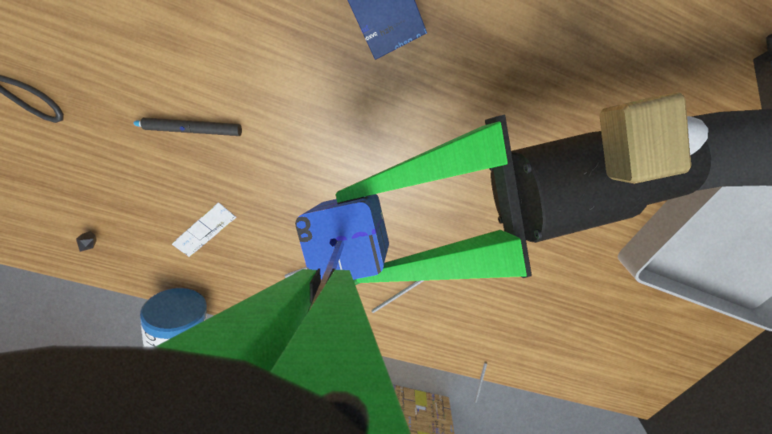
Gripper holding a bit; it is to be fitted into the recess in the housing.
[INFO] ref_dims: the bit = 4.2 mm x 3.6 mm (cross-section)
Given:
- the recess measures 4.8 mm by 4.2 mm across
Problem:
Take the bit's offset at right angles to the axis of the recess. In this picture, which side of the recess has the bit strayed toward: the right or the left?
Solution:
It has strayed toward the right.
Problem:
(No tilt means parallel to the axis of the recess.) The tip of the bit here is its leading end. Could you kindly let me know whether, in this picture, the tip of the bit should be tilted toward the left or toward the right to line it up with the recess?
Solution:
The tip should be tilted toward the right.
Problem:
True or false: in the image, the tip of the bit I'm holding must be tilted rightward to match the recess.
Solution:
True
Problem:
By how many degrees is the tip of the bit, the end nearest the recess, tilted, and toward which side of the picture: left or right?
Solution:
6.3° to the left
